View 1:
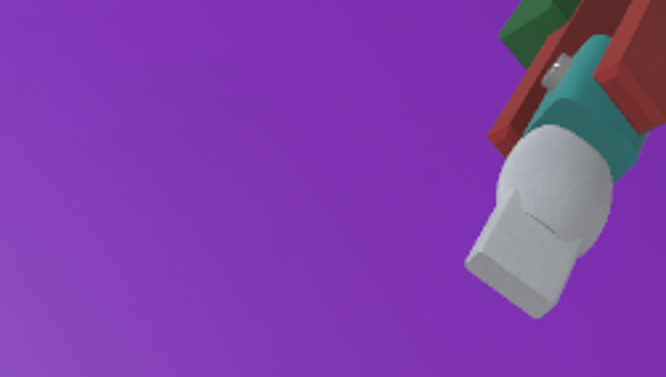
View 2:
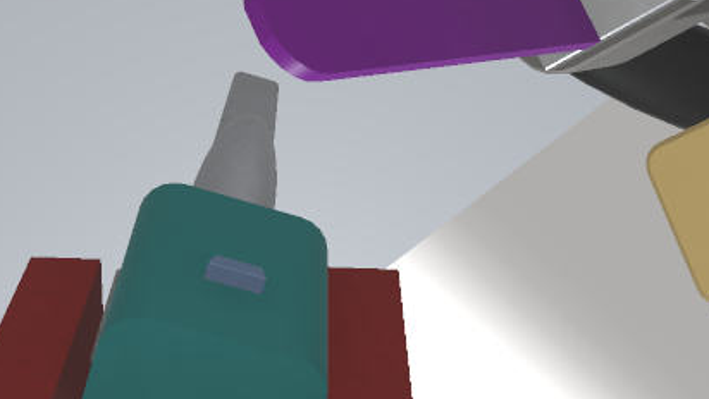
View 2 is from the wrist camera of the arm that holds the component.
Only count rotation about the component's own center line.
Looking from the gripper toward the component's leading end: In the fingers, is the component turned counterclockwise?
No
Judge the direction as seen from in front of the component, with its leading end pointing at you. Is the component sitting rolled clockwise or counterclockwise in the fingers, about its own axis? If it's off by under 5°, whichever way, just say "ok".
Counterclockwise
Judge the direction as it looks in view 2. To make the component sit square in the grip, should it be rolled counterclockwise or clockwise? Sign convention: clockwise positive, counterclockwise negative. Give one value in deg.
-16
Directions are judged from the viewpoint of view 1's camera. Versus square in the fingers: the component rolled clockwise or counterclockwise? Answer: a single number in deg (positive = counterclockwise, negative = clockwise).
16
